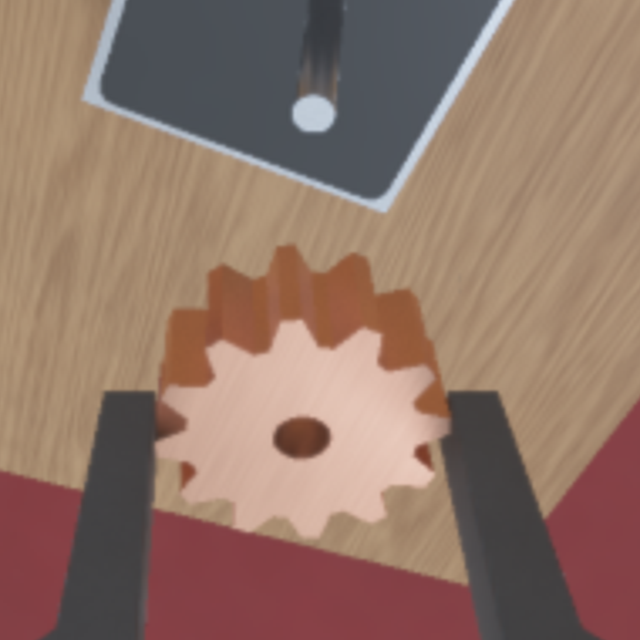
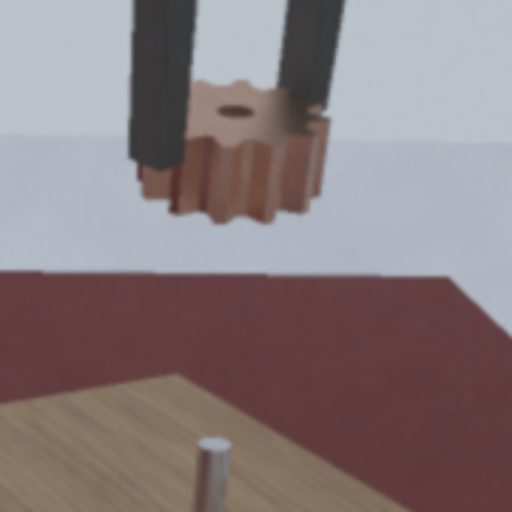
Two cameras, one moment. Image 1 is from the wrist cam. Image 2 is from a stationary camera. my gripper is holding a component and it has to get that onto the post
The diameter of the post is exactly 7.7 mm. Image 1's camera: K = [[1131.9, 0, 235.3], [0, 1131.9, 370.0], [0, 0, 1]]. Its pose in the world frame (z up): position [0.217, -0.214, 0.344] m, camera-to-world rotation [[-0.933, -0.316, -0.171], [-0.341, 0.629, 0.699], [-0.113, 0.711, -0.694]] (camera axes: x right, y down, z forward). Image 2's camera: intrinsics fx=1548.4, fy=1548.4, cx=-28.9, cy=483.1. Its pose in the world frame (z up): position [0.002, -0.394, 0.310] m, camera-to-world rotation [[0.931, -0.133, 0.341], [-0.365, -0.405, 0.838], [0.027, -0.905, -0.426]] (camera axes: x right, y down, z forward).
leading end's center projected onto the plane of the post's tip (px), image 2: (202, 442)
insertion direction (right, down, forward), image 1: [0.11, -0.71, 0.69]
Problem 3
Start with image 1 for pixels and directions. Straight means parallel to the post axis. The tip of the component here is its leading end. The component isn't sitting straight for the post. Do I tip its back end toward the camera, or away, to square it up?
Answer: Away
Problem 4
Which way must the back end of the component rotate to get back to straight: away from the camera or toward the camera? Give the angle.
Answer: Away from the camera, 6°
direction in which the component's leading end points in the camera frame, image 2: [-0.01, 0.83, 0.56]
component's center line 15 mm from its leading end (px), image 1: (301, 426)
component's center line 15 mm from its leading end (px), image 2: (234, 122)
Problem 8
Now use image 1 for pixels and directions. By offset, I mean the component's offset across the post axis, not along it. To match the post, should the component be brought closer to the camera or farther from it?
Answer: Closer
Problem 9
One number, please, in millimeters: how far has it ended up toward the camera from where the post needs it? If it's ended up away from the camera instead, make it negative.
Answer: -2 mm
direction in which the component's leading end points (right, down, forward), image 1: [-0.01, -0.64, 0.77]
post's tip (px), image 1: (313, 114)
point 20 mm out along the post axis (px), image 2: (222, 365)
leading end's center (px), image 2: (227, 187)
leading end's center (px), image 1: (296, 358)
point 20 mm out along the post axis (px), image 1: (306, 178)
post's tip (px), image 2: (214, 443)
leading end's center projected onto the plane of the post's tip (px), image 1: (321, 126)
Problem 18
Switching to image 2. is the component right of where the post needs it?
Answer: no
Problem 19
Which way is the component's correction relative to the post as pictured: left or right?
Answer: Right
